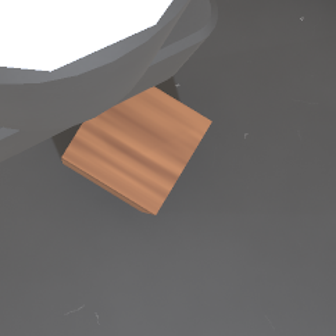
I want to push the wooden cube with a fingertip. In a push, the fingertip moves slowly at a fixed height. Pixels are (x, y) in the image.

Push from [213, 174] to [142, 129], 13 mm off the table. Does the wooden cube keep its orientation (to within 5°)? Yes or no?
No
